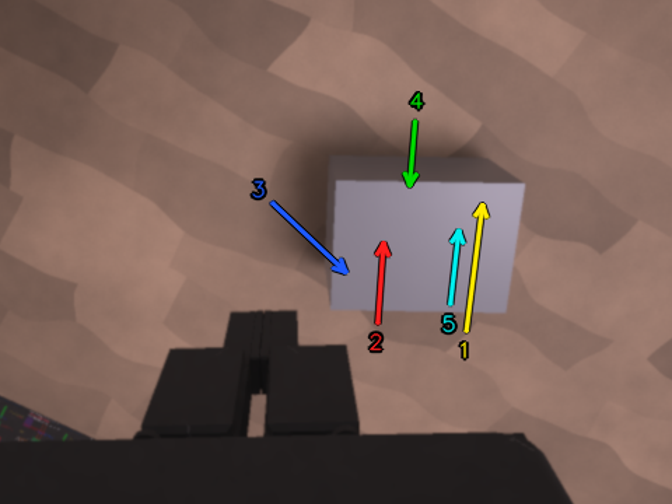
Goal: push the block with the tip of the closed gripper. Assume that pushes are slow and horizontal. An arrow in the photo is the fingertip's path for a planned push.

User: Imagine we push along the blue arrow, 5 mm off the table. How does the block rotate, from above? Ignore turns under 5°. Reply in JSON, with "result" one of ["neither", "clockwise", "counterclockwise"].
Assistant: {"result": "counterclockwise"}
